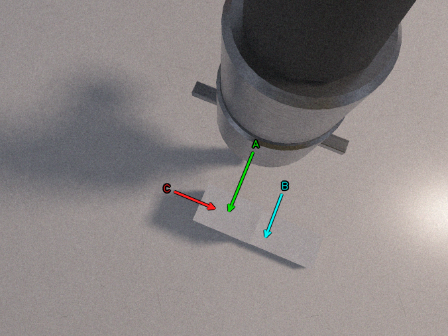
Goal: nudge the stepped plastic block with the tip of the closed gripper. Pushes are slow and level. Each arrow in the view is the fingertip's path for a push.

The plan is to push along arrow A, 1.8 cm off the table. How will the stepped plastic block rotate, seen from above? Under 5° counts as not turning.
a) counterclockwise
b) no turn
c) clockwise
a
